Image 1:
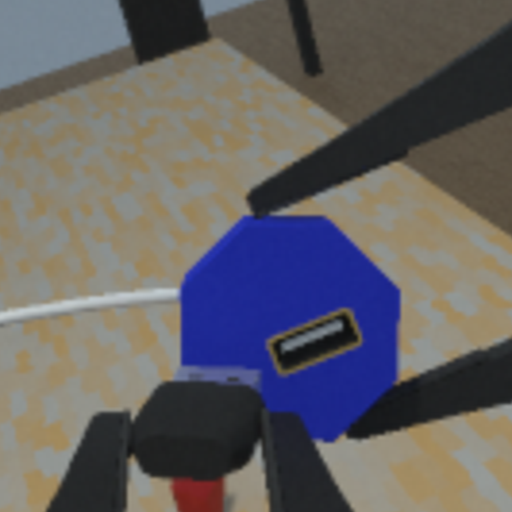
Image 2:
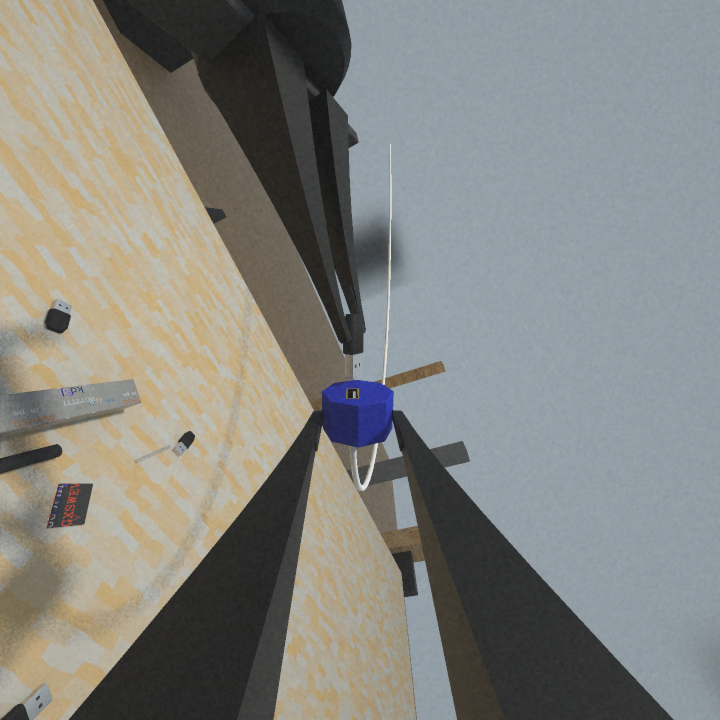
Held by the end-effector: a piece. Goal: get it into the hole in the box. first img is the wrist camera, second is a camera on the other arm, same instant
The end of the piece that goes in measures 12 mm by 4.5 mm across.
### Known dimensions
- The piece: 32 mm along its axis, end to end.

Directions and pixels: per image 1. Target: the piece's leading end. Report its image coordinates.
(219, 382)

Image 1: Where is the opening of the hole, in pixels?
(314, 341)

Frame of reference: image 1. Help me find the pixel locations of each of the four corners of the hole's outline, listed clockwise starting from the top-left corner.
(270, 342), (346, 311), (359, 341), (282, 372)

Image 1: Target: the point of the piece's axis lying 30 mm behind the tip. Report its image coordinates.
(185, 452)

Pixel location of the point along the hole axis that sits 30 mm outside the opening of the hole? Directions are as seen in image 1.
(332, 388)

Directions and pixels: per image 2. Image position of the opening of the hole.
(352, 393)

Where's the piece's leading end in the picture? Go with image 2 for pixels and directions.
(353, 375)

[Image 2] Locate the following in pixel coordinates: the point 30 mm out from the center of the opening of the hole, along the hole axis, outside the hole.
(352, 330)

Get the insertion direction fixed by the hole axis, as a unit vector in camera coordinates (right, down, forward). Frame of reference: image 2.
[0.00, 0.97, 0.25]

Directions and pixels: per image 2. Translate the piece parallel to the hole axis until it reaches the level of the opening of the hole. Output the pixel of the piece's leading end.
(353, 383)

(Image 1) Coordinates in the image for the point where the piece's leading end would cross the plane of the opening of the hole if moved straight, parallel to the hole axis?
(220, 376)

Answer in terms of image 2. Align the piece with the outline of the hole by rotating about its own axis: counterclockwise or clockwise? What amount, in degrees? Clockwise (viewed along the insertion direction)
Counterclockwise, 23.1°

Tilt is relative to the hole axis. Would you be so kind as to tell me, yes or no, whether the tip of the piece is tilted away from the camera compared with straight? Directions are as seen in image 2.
No

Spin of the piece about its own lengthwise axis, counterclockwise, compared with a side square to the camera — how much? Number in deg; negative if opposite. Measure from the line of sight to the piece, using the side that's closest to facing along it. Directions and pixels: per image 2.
-23.0

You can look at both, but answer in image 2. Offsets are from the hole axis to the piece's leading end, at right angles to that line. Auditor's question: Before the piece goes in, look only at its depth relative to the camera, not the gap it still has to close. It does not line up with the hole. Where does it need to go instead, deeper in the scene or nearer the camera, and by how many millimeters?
Nearer the camera, 15.0 mm

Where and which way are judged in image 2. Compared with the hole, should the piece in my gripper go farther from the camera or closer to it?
It should go closer to the camera.

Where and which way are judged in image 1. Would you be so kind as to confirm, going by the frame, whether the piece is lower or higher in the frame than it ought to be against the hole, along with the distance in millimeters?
Lower, 5.2 mm
